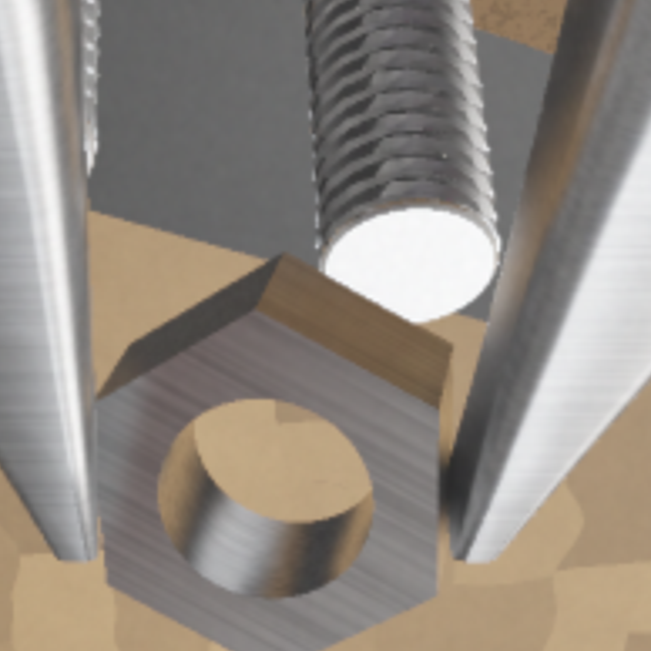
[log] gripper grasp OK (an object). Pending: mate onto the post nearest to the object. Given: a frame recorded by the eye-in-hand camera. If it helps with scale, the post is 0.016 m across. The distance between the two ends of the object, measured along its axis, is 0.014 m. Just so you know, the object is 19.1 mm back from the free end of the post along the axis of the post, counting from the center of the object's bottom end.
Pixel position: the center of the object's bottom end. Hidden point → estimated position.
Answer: [292, 430]
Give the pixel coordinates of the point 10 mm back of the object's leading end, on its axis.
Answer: [272, 481]
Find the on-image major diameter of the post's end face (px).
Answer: 169 px
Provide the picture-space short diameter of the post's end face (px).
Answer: 111 px
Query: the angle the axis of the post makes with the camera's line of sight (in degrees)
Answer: 49 degrees
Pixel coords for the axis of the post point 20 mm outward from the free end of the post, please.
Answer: [425, 458]
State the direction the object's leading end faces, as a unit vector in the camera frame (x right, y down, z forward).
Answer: [0.22, -0.52, 0.83]
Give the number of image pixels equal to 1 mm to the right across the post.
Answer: 11.7
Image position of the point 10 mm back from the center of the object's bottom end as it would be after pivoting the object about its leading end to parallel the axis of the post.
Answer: [297, 535]
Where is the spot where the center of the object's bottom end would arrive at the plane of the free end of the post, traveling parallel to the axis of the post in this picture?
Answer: [284, 248]
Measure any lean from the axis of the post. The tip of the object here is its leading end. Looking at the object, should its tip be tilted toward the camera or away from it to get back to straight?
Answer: toward
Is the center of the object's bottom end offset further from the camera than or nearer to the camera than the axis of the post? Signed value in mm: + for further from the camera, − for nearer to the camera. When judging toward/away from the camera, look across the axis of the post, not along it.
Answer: -4.2
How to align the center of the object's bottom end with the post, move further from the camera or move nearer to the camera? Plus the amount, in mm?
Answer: Further, 4.2 mm
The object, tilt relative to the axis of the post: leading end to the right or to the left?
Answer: Right
